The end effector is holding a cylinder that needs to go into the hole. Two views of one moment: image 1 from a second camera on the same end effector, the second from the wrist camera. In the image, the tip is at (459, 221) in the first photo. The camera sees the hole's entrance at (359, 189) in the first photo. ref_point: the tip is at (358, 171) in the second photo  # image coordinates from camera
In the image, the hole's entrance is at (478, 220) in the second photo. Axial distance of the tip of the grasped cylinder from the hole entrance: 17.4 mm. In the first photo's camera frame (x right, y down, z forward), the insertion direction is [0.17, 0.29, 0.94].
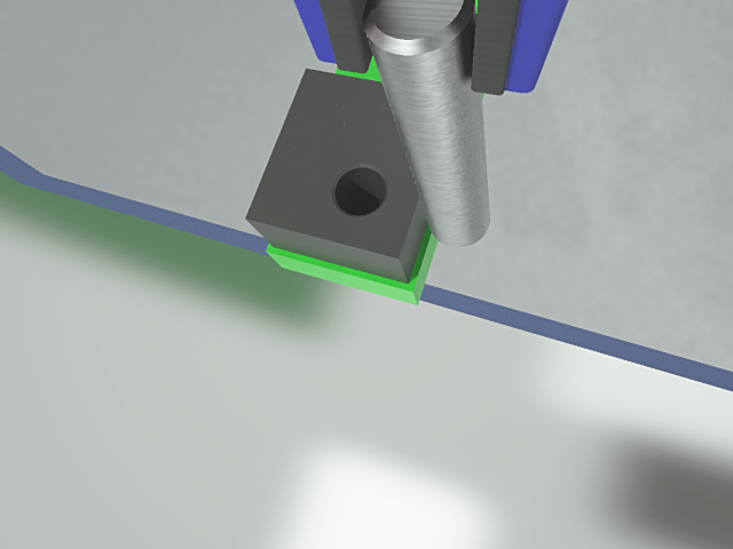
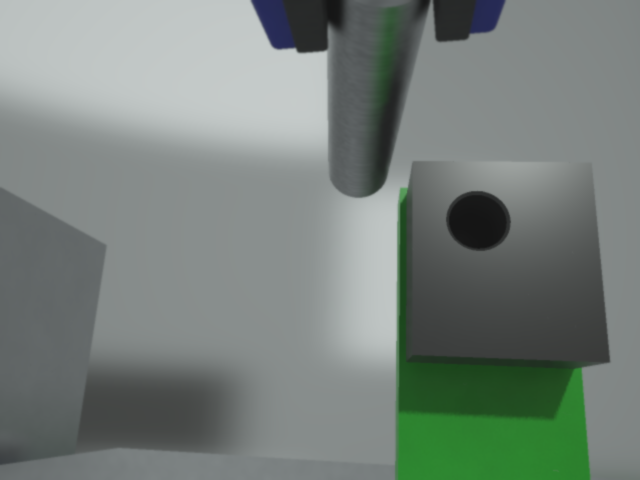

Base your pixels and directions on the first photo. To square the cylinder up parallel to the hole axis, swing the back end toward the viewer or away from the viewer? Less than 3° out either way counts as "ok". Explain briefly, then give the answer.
If it were straight, the cylinder would be seen about 22° from end-on
It's seen about 24° from end-on
Its back end leans 24 - 22 = 2° away from the viewer, so its tip points toward the viewer
Answer: ok
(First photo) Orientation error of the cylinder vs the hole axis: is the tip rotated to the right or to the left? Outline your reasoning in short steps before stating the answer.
Tip at (459, 221)
50 mm back along its center line: (442, 135)
If it were straight, that would be at (455, 137)
The difference has a component of 11.8 px to the left
At about 4.45 px/mm, that's 11.8 / 4.45 = 2.7 mm
Its back end leans asin(2.7 / 50) = 3° that way, so its tip points to the right
Answer: right
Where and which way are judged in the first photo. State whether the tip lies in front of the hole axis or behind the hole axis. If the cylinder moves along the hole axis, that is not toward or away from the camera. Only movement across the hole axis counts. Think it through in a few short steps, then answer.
The first photo: tip at (459, 221), hole at (359, 189)
The second photo: tip at (358, 171), hole at (478, 220)
Let g be the gap along the axis, d the offset away from the first photo's camera, and s the offset to the right in the first photo
s ≈ 29.5 mm
In the first photo it looks -21.0 mm out along the axis: 0.46 g + 0.87 d - 0.14 s = -21.0
In the second photo it looks -4.8 mm out along the axis: 0.36 g - 0.45 d - 0.82 s = -4.8
Solving: g = 17.8 mm, d = -28.8 mm
Answer: in front
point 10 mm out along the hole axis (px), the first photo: (354, 177)
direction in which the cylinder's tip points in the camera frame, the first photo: [0.23, 0.31, 0.92]
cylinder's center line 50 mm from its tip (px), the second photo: (367, 87)
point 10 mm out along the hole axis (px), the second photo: (484, 210)
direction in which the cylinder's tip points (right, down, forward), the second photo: [0.02, 0.28, 0.96]
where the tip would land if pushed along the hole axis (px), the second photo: (358, 191)
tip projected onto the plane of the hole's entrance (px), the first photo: (460, 240)
